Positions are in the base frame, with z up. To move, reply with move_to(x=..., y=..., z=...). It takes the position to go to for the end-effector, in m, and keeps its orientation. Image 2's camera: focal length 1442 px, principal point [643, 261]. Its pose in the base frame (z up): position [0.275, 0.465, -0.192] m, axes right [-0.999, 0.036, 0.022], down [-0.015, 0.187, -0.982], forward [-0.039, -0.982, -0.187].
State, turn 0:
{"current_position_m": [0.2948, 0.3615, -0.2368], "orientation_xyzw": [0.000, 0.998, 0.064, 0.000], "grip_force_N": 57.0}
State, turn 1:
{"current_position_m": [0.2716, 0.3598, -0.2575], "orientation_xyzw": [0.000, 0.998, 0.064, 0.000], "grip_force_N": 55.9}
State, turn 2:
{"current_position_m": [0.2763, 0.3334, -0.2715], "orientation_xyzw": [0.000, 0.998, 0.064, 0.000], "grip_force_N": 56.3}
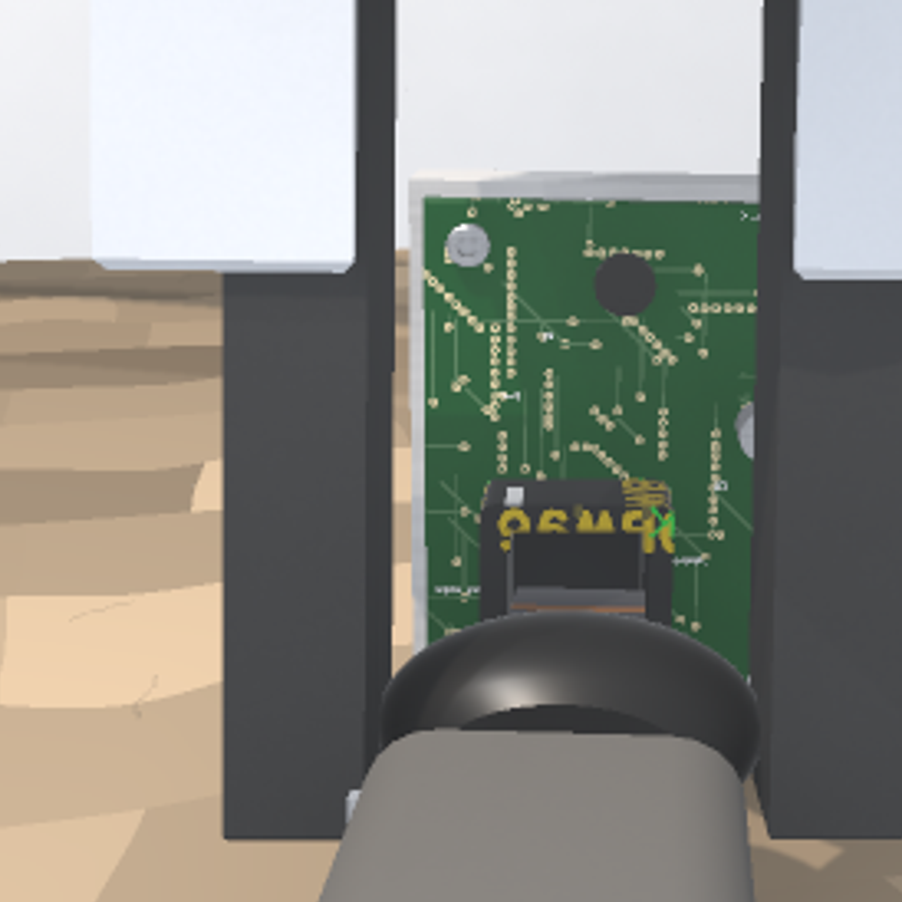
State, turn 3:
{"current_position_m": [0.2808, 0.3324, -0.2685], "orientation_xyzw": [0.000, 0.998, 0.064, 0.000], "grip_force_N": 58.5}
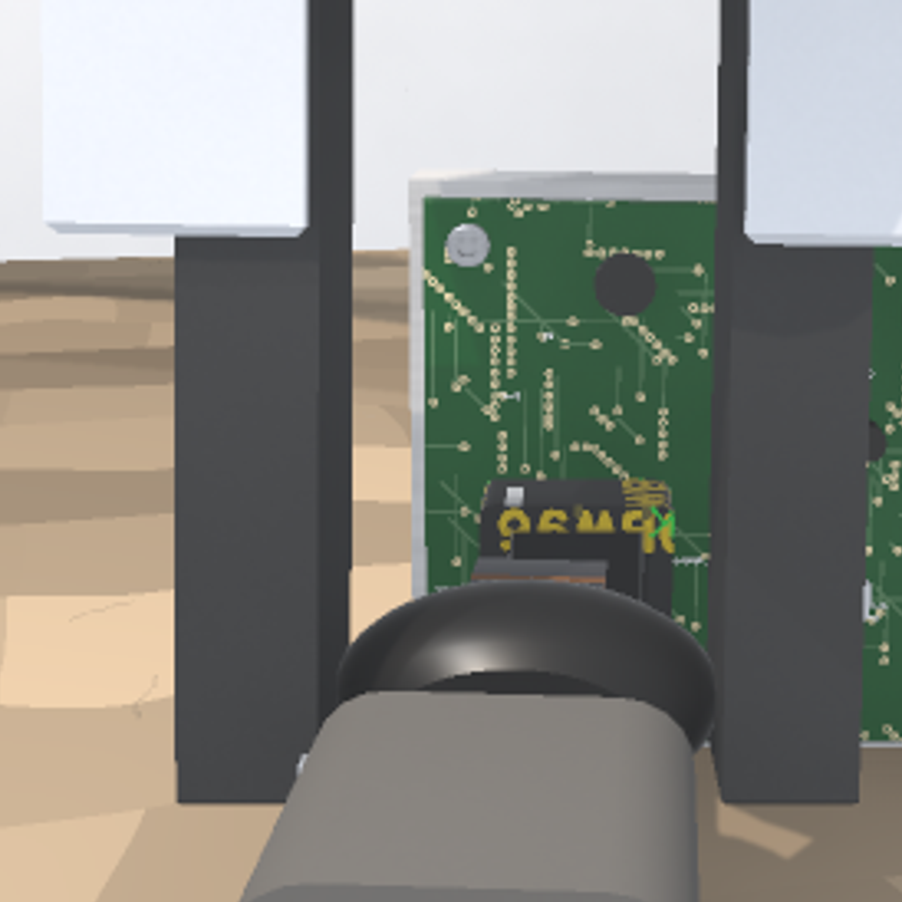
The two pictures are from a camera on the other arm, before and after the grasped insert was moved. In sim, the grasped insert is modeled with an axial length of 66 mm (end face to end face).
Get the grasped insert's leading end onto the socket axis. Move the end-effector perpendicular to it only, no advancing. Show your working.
Now at [0.2808, 0.3324, -0.2685]
Move by [-0.0037, 0.0000, -0.0021]
x: 0.2808 - 0.0037 = 0.2771
y: 0.3324 + 0.0000 = 0.3324
z: -0.2685 - 0.0021 = -0.2706
Final answer: move_to(x=0.2771, y=0.3324, z=-0.2706)
